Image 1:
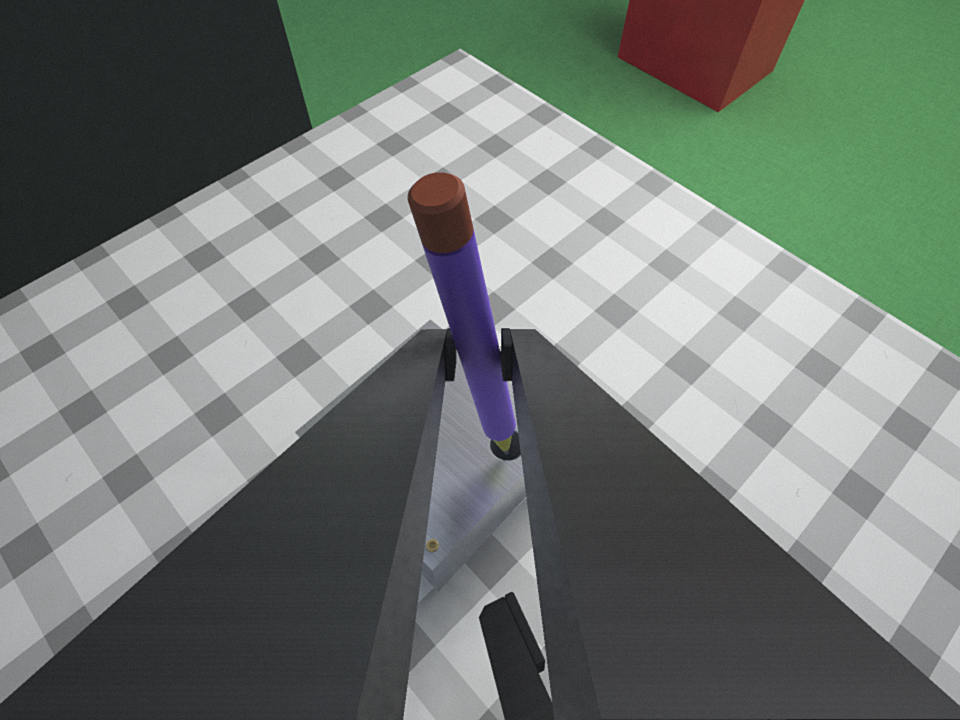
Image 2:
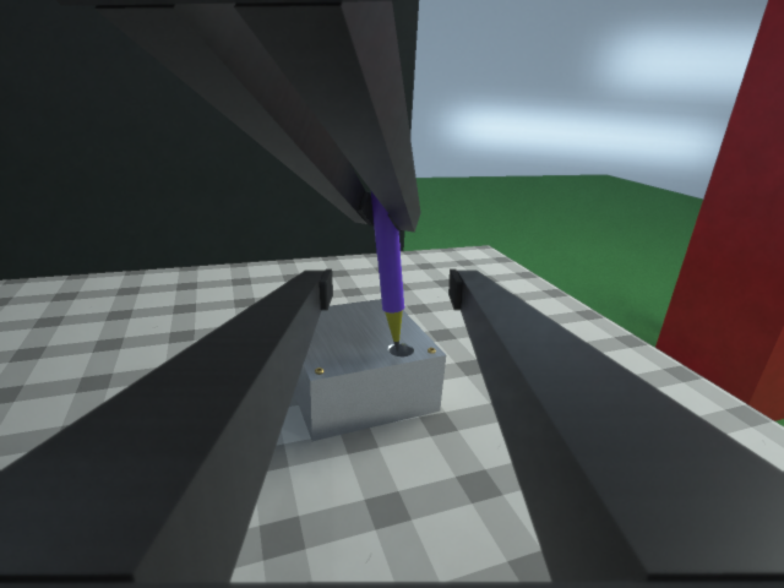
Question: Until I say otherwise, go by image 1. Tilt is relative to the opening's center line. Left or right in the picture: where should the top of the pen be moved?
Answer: Right

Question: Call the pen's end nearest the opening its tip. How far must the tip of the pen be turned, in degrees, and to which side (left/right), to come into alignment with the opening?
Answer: 8.4 degrees, left

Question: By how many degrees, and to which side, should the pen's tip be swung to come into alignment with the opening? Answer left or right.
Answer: 8.4 degrees, left

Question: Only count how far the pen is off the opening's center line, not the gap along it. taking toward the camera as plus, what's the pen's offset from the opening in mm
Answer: +4.3 mm

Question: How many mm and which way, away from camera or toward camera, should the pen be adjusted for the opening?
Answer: 4.3 mm away from the camera.

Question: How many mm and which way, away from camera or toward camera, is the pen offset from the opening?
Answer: 4.3 mm toward the camera.
